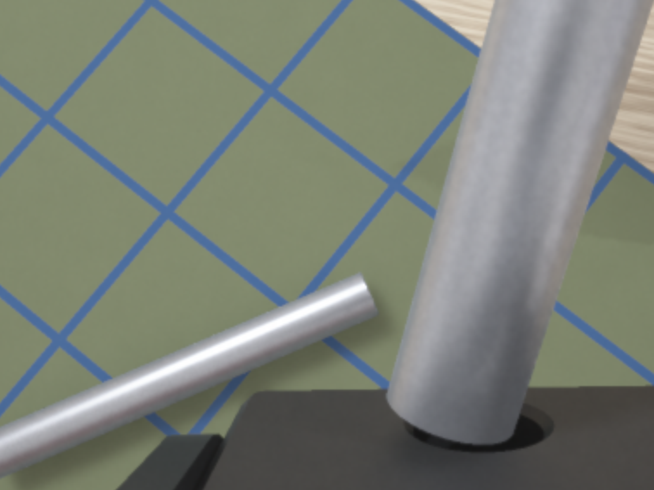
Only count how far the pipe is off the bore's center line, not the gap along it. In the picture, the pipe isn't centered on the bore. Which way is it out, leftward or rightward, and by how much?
Leftward, 2.9 mm
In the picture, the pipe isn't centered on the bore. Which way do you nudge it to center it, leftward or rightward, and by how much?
Rightward, 2.9 mm
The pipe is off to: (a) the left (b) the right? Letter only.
a
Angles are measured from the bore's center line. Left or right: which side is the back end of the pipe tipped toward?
Right
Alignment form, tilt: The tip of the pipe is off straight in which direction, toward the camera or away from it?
The tip is off straight by 3° away from the camera.
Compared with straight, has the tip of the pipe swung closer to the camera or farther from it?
farther
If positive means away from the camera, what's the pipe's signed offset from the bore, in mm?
-1.9 mm
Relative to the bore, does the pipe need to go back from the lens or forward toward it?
Back from the lens, 1.9 mm.
